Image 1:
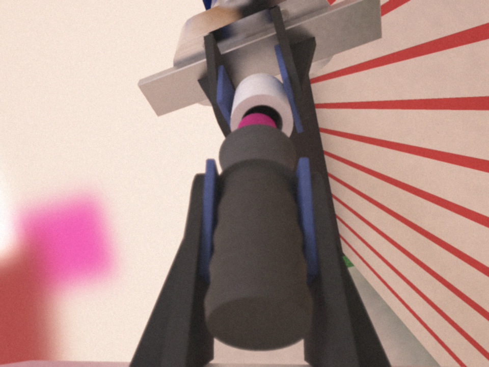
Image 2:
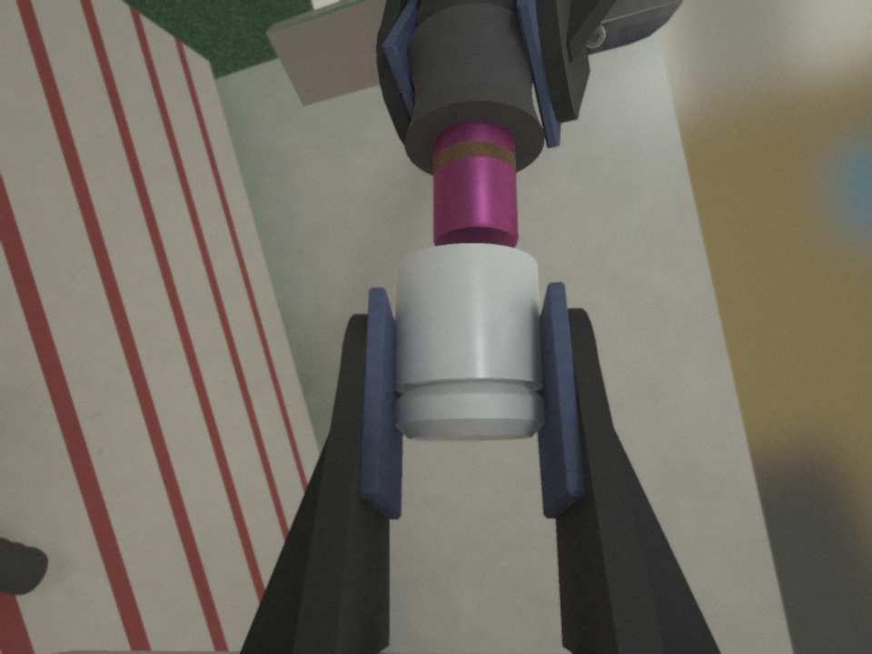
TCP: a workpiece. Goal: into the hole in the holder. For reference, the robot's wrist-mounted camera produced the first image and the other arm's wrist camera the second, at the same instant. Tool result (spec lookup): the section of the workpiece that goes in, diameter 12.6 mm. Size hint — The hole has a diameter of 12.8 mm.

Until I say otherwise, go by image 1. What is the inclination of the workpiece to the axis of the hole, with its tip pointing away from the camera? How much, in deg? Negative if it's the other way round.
-3
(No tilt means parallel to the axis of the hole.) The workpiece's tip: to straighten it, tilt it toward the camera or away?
Away, by 3°.
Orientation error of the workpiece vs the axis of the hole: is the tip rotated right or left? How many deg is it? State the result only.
0 degrees
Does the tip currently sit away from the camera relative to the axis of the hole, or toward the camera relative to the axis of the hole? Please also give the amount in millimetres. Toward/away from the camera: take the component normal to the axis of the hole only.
away, 0.2 mm
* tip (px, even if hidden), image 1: (256, 130)
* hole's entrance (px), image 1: (261, 125)
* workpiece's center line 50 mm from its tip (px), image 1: (257, 252)
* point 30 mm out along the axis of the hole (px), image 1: (263, 175)
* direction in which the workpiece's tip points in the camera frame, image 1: [0.03, -0.62, 0.79]
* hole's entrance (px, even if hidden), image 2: (465, 269)
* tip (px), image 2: (475, 244)
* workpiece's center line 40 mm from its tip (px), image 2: (471, 21)
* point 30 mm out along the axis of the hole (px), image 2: (461, 89)
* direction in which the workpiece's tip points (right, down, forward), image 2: [0.00, 0.96, -0.27]
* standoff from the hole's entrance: 3.7 mm
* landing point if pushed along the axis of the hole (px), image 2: (476, 268)
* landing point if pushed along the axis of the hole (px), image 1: (256, 125)
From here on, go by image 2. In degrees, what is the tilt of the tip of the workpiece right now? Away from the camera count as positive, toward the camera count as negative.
-2°
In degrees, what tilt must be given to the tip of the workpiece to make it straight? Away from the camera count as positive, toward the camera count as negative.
+2°
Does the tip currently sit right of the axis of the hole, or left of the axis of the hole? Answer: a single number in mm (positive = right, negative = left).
1.6
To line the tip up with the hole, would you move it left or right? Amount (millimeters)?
left, 1.6 mm
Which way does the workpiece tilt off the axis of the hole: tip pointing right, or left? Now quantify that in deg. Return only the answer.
left, 1 degree
